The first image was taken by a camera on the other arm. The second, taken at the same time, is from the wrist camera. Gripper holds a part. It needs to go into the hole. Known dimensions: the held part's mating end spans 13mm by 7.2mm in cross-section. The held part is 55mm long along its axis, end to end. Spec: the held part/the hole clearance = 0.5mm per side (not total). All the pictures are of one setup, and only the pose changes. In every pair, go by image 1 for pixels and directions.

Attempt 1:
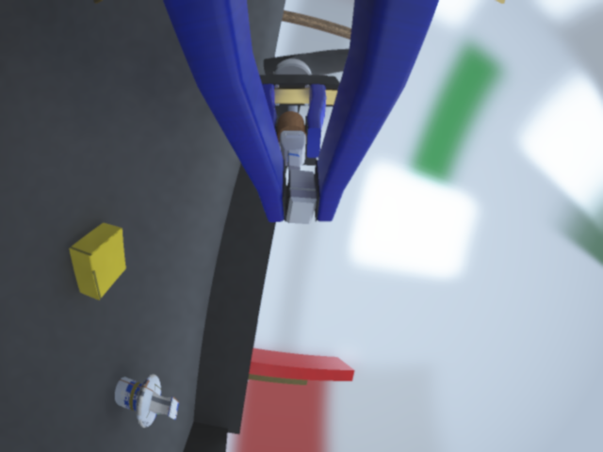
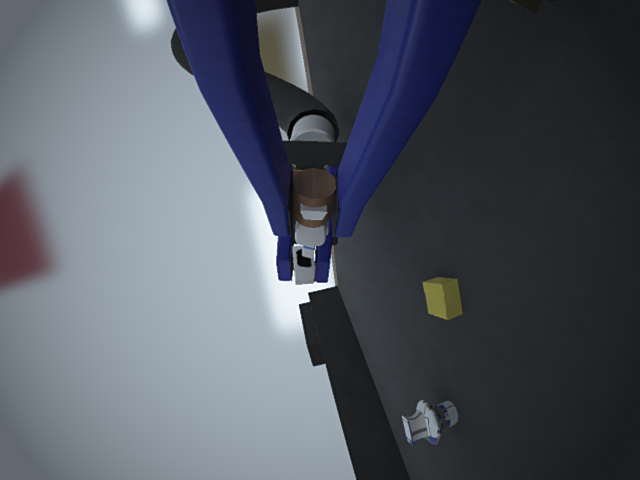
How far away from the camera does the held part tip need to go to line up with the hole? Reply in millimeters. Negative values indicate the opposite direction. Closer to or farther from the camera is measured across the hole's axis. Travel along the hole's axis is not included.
1.2
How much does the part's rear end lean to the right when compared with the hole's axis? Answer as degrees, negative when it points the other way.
-1
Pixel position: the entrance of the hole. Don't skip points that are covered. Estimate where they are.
(299, 183)
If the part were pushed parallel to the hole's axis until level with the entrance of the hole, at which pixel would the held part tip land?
(294, 181)
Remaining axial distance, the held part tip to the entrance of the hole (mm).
8.3 mm

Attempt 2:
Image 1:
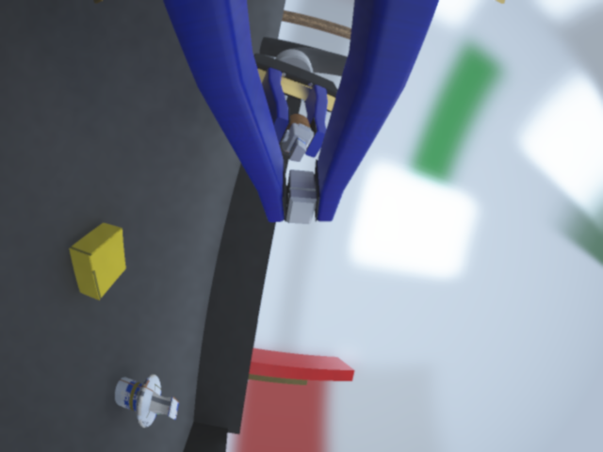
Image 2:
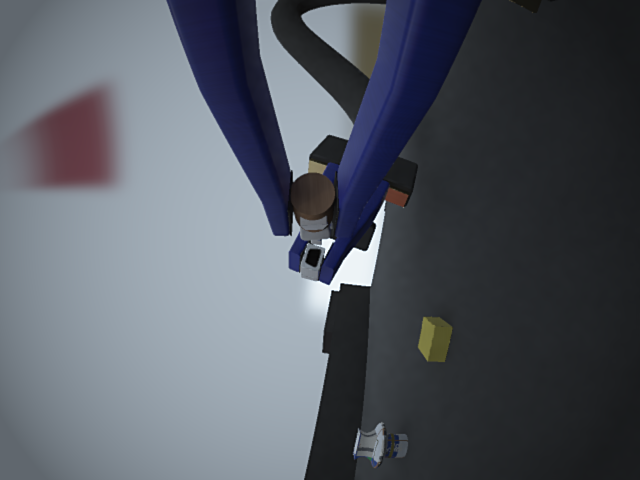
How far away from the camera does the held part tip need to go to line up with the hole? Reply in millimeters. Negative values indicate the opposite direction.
4.2
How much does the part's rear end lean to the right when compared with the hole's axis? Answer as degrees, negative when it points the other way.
0
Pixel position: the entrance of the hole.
(299, 183)
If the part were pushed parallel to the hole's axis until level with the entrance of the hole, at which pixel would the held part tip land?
(299, 177)
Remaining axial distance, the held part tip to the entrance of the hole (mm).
23.6 mm

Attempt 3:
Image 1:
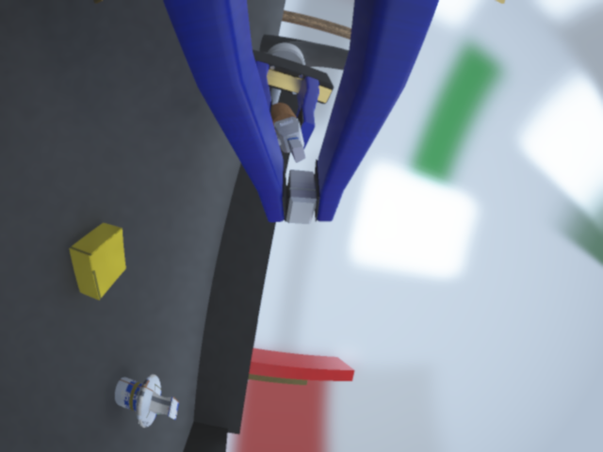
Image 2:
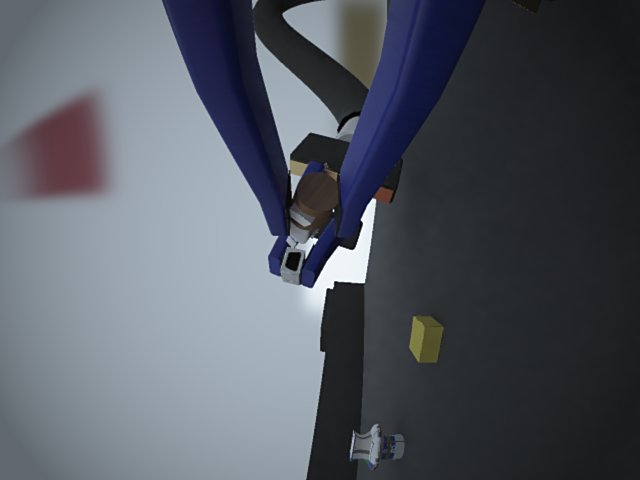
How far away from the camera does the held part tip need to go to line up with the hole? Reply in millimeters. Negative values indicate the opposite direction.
7.1
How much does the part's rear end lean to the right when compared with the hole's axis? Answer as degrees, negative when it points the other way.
-14
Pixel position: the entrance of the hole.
(299, 183)
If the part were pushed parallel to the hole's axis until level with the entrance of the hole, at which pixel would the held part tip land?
(300, 173)
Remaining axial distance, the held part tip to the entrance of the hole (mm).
19.3 mm
